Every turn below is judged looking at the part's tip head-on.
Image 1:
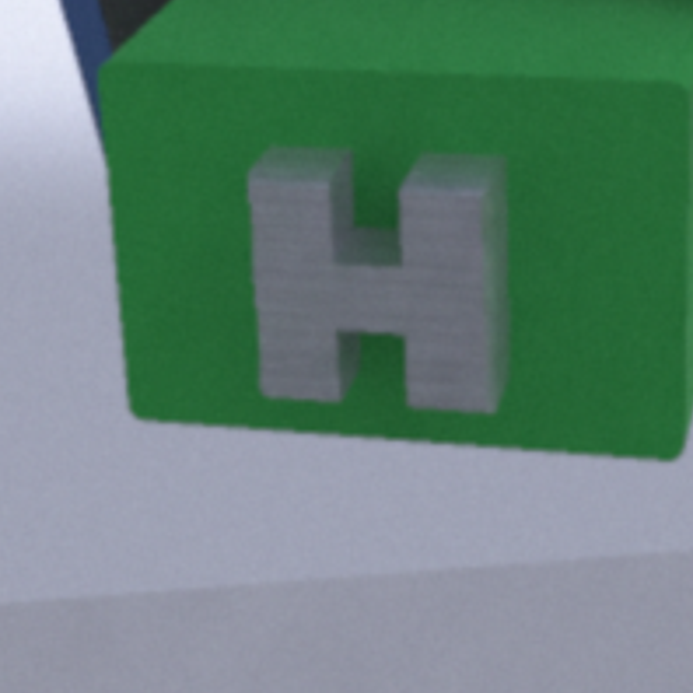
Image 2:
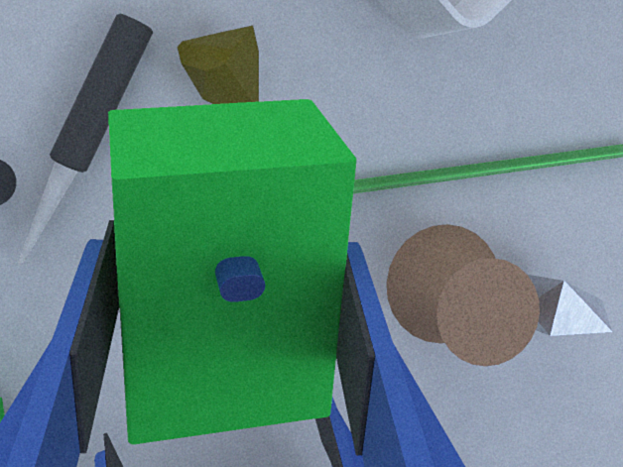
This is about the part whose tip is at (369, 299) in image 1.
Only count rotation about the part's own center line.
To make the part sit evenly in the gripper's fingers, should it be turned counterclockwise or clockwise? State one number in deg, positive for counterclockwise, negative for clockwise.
10

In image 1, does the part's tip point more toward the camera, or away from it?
Toward

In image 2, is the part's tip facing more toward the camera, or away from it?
Away
